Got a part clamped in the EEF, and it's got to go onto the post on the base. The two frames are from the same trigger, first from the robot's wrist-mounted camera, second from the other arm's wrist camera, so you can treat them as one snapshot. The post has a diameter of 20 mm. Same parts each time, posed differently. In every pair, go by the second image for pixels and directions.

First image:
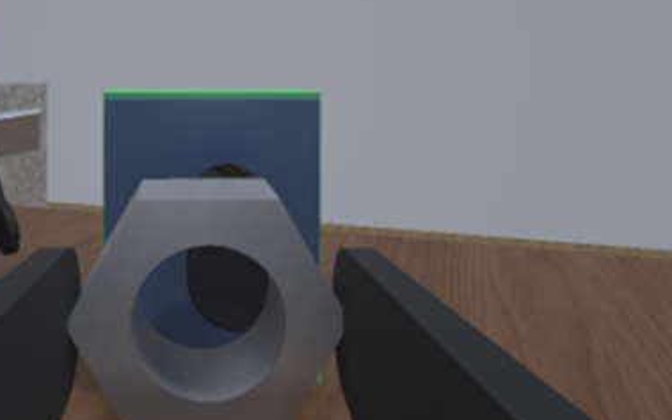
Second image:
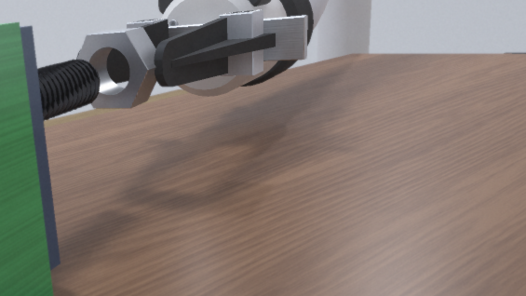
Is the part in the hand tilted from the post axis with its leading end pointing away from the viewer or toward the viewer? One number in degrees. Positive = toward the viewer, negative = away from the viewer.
2

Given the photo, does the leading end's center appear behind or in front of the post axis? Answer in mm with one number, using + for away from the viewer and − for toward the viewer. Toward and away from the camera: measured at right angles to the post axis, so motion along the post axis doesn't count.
-7

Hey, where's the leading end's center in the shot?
(108, 71)

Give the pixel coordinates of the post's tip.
(81, 82)

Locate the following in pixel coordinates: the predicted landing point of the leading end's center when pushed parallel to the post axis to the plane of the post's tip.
(94, 75)

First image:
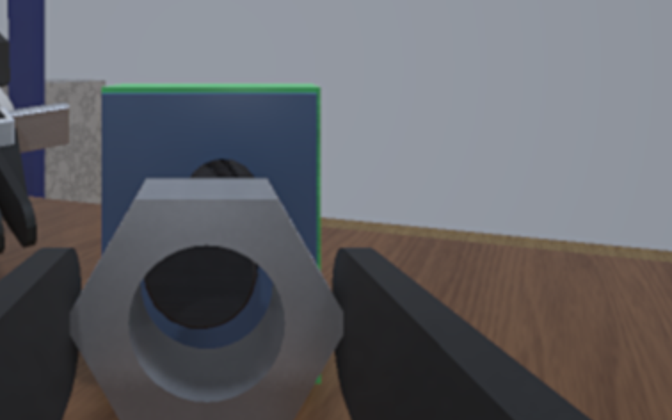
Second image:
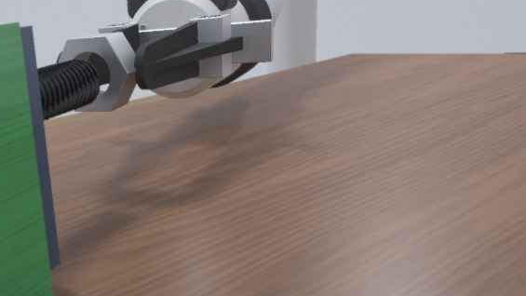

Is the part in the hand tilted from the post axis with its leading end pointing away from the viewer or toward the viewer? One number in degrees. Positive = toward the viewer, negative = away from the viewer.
4

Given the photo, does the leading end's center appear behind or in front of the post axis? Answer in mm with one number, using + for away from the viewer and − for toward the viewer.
2

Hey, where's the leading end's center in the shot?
(89, 75)

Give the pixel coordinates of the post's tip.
(81, 82)

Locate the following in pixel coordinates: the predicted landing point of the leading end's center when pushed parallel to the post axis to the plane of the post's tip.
(76, 78)

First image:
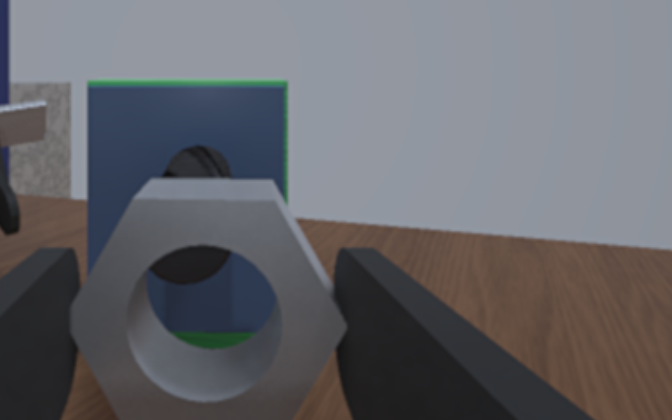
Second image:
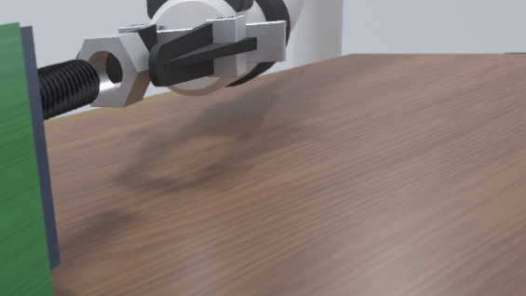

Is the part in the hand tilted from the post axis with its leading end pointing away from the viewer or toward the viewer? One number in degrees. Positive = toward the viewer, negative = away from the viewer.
-2

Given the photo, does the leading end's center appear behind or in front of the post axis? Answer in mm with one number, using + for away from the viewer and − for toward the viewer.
6

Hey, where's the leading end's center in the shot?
(103, 73)

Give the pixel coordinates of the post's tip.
(81, 82)

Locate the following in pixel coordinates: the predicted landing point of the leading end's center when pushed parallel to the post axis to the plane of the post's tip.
(69, 83)

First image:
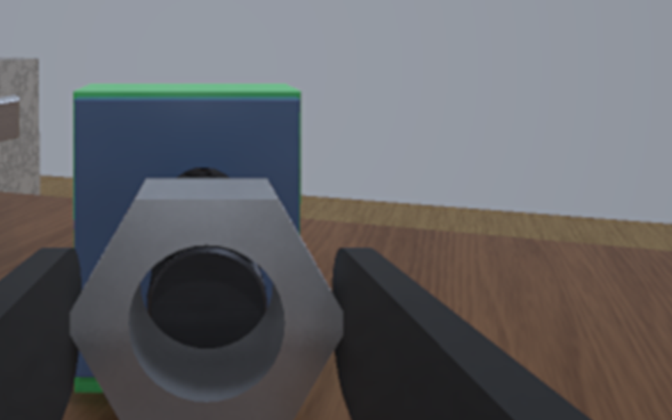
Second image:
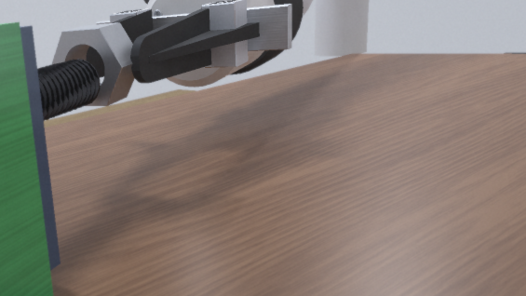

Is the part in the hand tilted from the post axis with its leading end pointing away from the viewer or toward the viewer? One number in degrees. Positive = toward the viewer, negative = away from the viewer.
-1

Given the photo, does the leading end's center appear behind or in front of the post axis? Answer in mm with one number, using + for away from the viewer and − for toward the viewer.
-1

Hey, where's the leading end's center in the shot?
(84, 68)

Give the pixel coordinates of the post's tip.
(81, 82)

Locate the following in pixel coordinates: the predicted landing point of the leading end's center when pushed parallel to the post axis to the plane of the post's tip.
(80, 69)

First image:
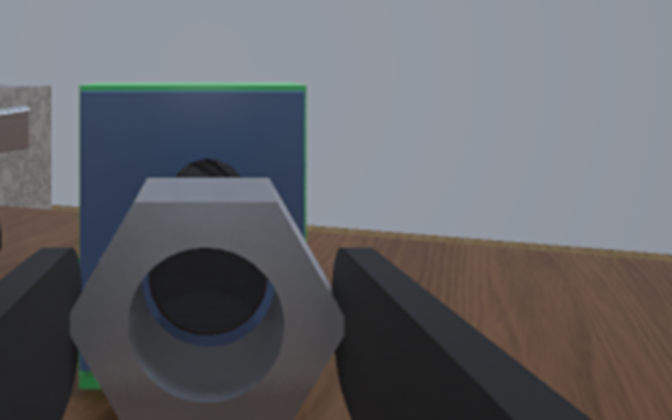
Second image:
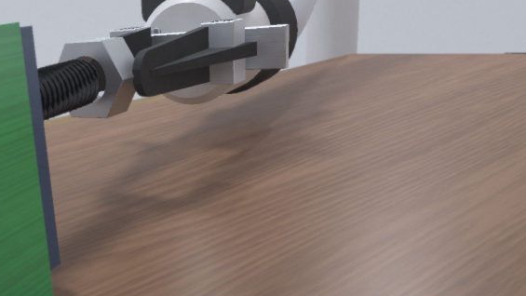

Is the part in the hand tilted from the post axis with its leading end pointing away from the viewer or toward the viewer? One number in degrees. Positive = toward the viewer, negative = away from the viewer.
-1

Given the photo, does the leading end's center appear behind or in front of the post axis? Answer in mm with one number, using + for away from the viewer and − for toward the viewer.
0

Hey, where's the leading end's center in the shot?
(85, 80)

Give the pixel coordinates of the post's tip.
(81, 82)

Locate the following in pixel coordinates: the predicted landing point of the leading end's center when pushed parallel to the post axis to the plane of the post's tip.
(81, 81)

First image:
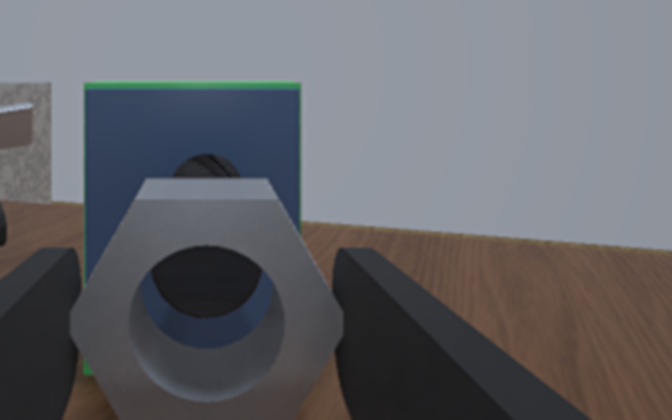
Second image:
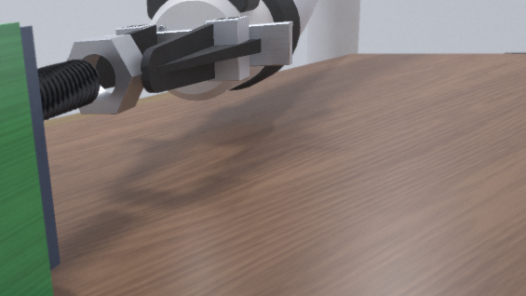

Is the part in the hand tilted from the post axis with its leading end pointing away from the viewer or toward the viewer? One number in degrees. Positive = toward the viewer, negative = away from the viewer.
0

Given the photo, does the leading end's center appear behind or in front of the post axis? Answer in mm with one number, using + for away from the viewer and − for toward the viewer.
0

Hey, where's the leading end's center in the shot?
(95, 77)

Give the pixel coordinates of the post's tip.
(81, 82)

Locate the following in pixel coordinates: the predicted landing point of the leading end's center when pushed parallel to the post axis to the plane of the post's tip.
(81, 82)
